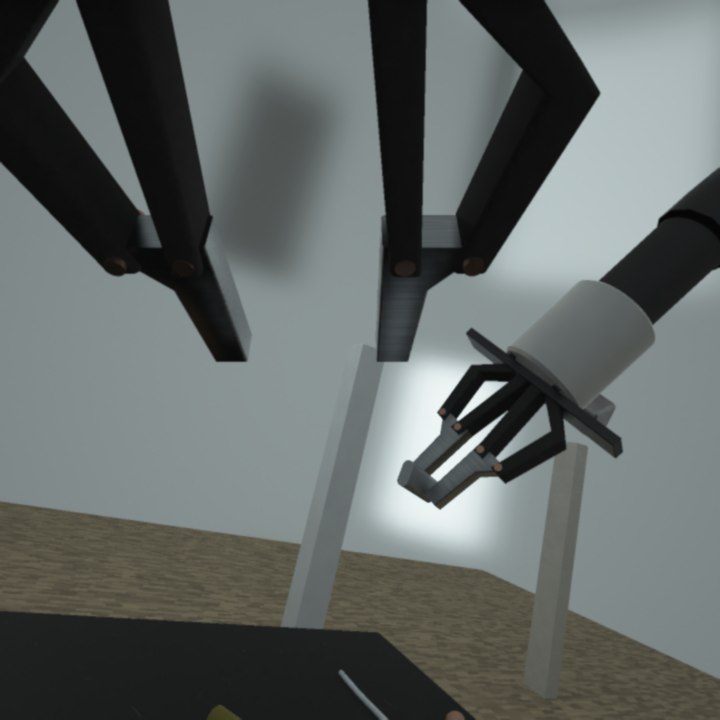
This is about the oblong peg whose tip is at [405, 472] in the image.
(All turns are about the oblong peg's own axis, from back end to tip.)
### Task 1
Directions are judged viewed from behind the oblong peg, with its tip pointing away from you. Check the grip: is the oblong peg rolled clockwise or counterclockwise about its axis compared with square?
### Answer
Clockwise
